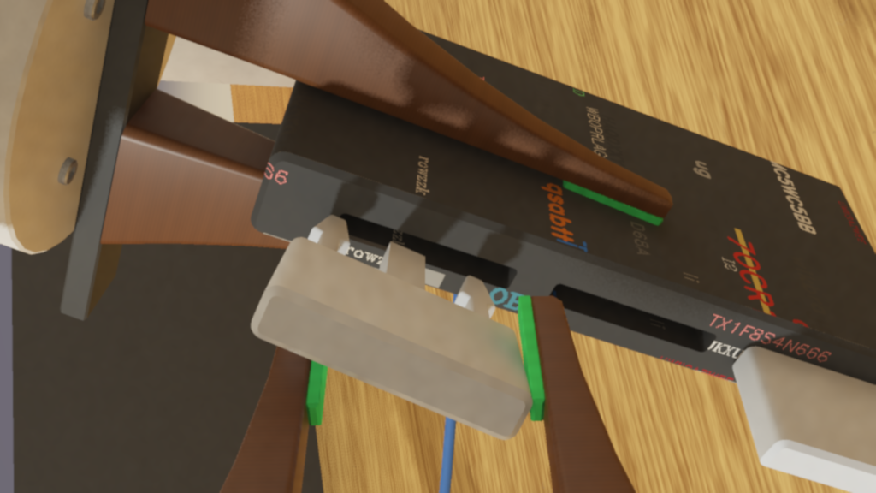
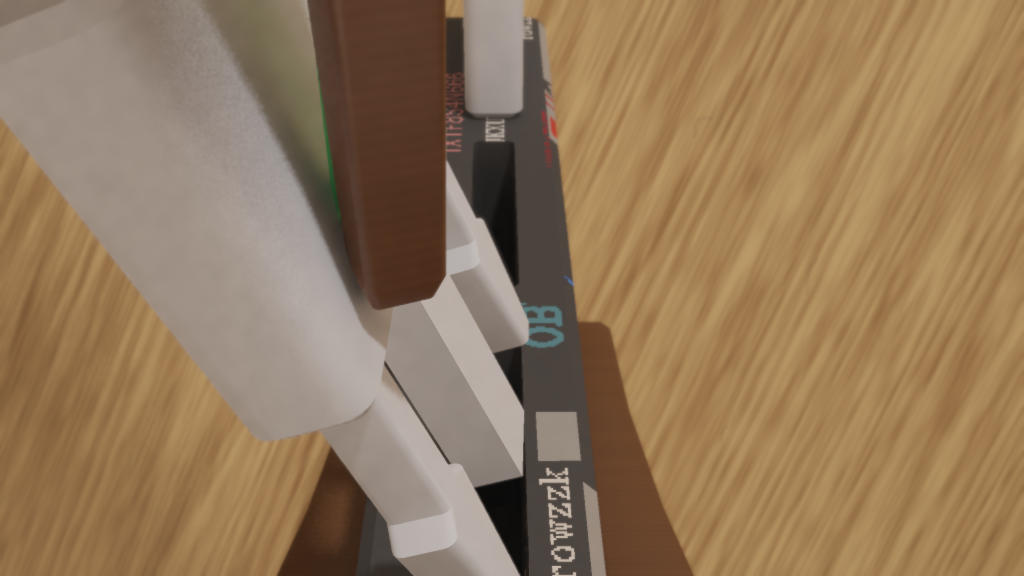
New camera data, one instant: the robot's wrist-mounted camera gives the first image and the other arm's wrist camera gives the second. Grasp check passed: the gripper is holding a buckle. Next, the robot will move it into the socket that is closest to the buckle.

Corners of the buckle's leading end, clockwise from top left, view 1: (329, 213), (484, 282), (473, 303), (319, 236)
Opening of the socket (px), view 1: (426, 252)

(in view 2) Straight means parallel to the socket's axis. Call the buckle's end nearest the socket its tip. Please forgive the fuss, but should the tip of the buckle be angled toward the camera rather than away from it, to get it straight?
Yes

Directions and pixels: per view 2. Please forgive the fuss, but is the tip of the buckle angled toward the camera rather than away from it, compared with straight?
No

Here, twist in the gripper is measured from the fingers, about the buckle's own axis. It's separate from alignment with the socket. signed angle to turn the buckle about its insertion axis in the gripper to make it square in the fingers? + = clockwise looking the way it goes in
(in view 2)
-26°

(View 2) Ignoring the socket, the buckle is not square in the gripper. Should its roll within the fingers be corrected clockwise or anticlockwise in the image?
Anticlockwise

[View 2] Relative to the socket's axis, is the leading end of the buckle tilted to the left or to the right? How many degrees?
22 degrees right

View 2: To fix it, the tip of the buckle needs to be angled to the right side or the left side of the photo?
It needs to be angled to the left side.
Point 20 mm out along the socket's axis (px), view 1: (420, 331)
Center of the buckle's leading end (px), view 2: (498, 453)
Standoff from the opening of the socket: 3 mm
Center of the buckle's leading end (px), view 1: (402, 259)
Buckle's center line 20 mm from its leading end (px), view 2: (381, 255)
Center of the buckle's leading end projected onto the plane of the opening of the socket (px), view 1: (404, 246)

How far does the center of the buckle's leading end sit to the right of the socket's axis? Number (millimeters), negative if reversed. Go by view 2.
0
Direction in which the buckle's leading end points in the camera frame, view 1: [-0.01, -0.27, 0.96]

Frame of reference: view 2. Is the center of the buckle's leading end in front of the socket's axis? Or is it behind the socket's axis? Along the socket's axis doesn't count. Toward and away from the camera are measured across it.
In front

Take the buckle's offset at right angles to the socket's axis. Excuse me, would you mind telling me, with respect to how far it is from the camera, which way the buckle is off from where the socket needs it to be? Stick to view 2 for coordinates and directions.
Too near the camera
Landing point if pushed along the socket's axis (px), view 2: (498, 487)
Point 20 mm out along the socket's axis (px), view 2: (492, 233)
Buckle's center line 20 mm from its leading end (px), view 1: (399, 297)
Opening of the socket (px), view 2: (493, 451)

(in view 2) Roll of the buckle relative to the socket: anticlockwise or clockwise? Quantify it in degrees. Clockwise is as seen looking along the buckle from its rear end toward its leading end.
4 degrees clockwise

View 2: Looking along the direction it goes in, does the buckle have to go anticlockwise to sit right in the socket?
Yes
